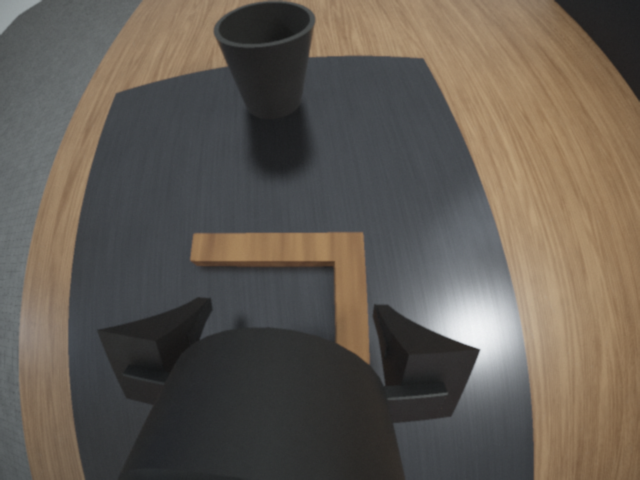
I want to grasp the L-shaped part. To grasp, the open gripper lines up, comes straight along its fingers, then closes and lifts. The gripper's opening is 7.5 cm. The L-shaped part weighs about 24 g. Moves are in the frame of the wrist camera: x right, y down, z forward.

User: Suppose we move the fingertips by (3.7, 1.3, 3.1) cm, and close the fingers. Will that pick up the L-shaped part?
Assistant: Yes

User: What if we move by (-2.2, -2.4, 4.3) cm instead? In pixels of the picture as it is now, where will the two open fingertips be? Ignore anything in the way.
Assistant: (202, 250) and (324, 254)

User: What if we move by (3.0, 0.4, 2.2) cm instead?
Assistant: (280, 304) and (419, 306)

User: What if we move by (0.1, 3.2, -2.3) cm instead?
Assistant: (202, 386) and (382, 395)

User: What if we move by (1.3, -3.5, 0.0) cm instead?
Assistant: (236, 229) and (401, 234)

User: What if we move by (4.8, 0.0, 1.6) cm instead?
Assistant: (315, 299) and (454, 299)
